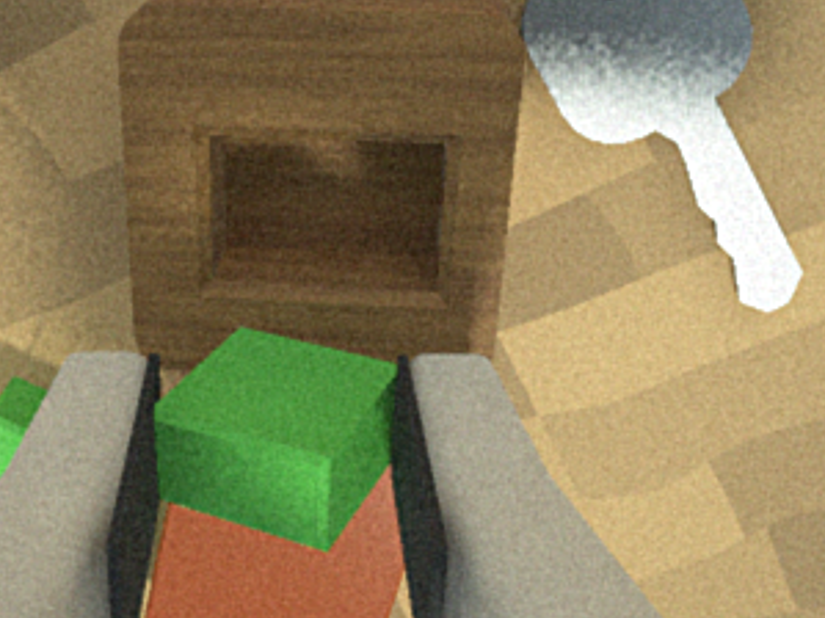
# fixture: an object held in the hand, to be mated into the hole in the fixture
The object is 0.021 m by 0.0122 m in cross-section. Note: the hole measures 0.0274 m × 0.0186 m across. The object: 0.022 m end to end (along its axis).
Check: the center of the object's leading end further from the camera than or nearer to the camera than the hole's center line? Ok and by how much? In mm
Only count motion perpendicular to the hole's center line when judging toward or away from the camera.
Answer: 19 mm further
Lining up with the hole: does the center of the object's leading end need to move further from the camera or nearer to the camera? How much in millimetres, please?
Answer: 19 mm nearer
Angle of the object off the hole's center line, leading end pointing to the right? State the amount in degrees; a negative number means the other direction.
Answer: 20
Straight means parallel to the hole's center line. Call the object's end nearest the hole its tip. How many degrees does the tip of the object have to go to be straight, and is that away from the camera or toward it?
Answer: 5°, away from the camera
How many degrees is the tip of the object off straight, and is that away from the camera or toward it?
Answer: 5°, toward the camera
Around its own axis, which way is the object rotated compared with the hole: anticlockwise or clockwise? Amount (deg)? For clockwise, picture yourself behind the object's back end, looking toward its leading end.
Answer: 0 degrees
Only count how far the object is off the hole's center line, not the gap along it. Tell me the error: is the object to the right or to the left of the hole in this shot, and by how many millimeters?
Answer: To the right, 3 millimeters
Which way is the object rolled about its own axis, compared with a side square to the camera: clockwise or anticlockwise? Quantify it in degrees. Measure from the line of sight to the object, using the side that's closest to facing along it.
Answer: 34 degrees anticlockwise
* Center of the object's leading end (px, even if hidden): [321, 386]
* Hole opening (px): [324, 219]
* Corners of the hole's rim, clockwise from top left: [207, 138], [448, 148], [436, 297], [210, 285]
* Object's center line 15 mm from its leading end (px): [265, 449]
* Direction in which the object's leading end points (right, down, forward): [0.45, -0.43, 0.79]
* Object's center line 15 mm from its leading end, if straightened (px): [310, 453]
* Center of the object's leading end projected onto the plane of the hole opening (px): [324, 367]
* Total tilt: 20 degrees
